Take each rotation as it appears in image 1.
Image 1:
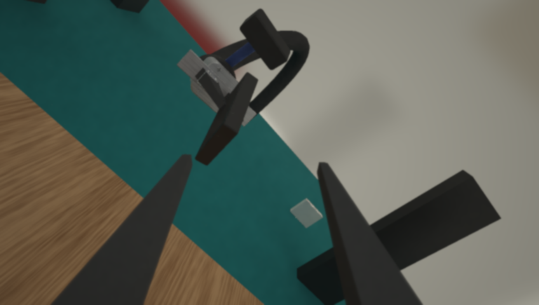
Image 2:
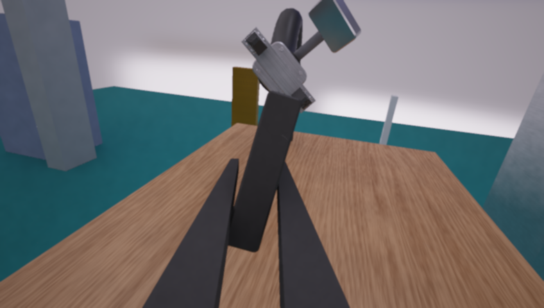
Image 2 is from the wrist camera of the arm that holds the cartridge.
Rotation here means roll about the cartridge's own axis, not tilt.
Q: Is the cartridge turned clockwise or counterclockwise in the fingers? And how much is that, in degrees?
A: Counterclockwise, 13°

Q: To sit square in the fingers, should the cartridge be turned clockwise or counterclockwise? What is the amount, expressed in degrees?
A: Clockwise, 13°
